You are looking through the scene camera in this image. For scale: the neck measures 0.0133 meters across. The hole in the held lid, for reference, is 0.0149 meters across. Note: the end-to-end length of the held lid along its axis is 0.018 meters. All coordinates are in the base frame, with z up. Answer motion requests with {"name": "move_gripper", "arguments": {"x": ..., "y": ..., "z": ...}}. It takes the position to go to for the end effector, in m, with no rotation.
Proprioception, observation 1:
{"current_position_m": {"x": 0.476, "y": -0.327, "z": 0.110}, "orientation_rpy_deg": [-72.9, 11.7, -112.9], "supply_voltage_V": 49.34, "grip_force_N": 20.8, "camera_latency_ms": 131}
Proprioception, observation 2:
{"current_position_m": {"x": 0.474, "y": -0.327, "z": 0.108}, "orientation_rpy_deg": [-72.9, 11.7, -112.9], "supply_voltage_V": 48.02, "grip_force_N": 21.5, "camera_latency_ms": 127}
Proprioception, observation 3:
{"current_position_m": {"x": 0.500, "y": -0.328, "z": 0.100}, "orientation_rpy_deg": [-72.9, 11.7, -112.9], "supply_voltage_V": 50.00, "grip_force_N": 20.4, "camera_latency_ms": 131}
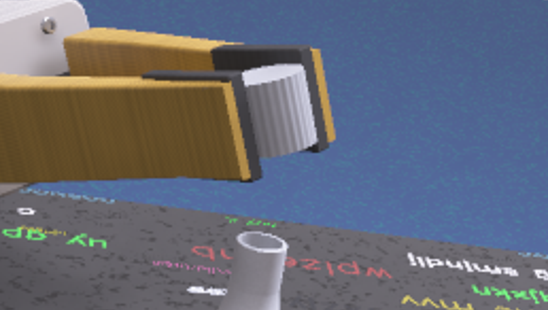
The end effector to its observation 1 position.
{"name": "move_gripper", "arguments": {"x": 0.476, "y": -0.327, "z": 0.110}}
